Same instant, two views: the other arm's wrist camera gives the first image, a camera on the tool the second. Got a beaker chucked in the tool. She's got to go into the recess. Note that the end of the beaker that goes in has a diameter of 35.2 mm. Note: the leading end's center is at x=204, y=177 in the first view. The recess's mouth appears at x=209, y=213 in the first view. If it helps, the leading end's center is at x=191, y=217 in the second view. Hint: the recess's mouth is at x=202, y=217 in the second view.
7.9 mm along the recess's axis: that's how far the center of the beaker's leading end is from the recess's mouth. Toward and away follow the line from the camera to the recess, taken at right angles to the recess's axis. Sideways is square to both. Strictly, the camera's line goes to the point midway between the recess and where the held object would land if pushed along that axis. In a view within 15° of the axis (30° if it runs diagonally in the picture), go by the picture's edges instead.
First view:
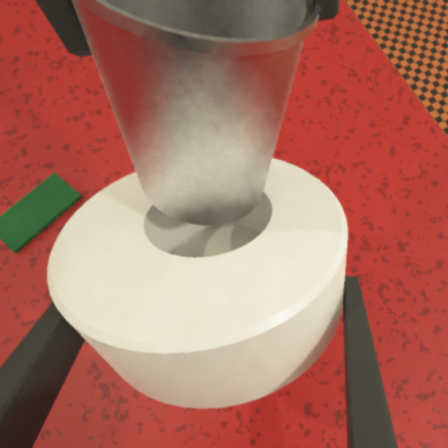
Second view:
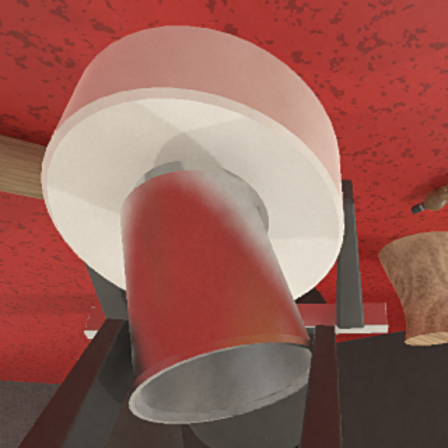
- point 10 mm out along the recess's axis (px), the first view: x=200, y=184
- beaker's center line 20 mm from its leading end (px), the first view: x=202, y=119
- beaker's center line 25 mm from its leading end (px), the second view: x=210, y=294
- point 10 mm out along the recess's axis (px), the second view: x=198, y=241
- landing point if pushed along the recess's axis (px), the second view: x=194, y=199
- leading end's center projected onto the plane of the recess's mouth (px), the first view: x=211, y=200
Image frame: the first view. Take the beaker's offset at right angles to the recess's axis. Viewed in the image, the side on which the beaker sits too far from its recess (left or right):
Right
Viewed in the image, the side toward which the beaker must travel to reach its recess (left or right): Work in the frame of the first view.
Left
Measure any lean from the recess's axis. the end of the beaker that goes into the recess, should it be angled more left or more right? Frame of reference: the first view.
right
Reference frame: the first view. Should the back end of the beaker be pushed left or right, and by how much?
Left, 10°
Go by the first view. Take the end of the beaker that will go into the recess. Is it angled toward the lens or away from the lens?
Away from the lens
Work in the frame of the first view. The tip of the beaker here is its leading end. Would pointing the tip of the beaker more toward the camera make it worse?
No
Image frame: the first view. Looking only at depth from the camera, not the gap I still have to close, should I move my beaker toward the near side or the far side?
Toward the near side.
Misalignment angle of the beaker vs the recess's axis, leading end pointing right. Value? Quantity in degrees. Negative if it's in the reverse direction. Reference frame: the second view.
-18
